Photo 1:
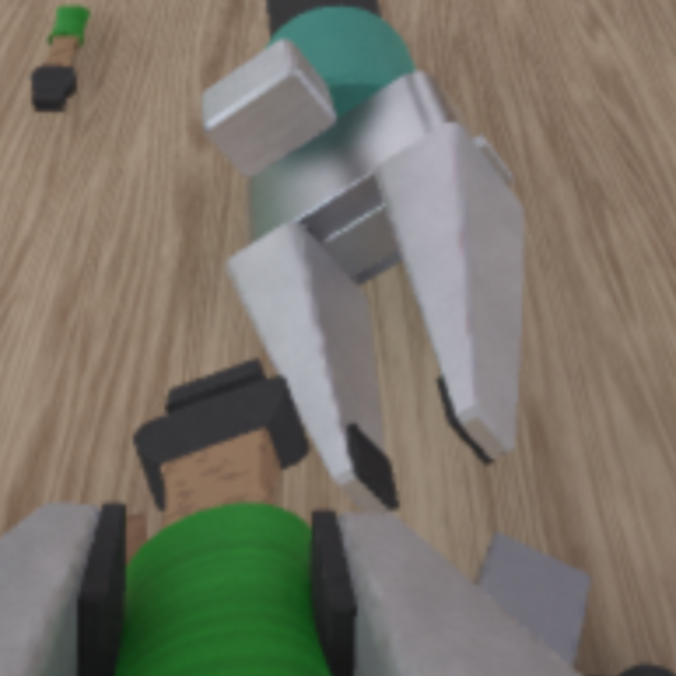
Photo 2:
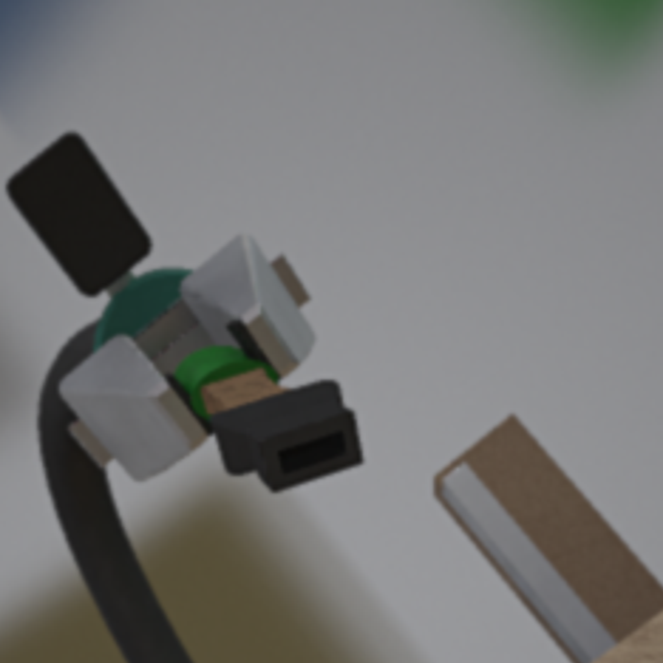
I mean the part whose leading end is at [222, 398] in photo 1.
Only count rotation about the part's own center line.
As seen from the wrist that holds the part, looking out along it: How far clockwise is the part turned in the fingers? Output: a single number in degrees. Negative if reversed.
-21.1
